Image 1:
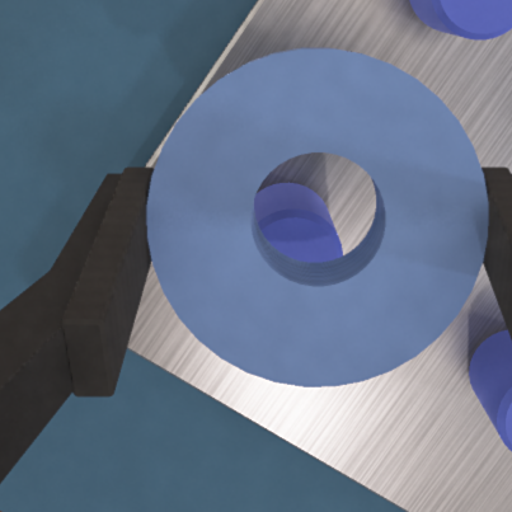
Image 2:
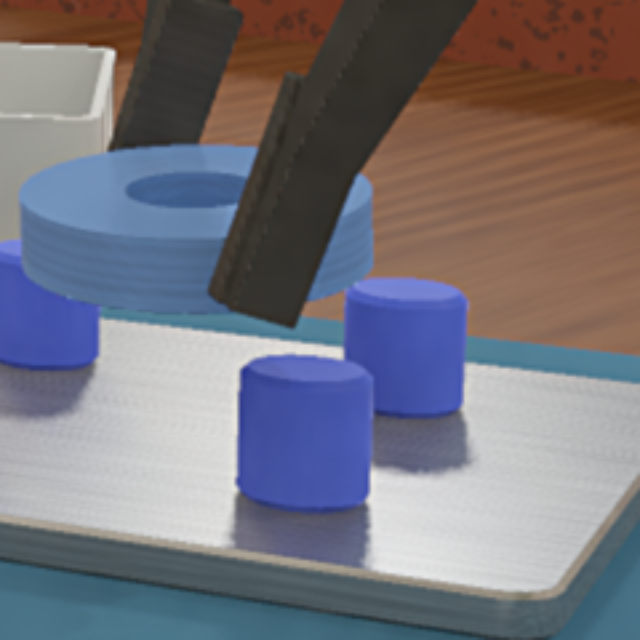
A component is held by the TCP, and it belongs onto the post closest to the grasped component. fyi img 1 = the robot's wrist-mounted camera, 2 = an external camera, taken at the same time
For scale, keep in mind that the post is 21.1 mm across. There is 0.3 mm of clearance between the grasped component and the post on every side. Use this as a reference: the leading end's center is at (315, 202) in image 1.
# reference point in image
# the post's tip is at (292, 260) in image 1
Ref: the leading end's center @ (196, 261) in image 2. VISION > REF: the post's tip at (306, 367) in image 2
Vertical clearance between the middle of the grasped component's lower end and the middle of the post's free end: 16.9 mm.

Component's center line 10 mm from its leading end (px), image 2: (193, 201)
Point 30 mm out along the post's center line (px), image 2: (312, 182)

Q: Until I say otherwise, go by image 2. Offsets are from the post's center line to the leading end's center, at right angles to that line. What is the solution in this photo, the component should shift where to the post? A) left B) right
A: B

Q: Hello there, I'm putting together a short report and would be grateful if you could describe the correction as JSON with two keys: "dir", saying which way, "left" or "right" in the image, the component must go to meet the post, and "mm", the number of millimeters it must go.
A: {"dir": "right", "mm": 17.7}
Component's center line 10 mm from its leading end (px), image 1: (317, 216)

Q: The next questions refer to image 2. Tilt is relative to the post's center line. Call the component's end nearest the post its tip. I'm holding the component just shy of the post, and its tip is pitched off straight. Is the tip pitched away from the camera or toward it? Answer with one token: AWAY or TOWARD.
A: AWAY
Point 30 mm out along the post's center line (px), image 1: (307, 334)

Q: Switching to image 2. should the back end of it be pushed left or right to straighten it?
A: right

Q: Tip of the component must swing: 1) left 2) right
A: 1
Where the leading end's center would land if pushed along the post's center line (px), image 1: (305, 175)
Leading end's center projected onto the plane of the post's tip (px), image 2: (192, 365)

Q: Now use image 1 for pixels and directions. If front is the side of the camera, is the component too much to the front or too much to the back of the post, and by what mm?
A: Too much to the front, 16.6 mm.

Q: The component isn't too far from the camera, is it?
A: No, it isn't.
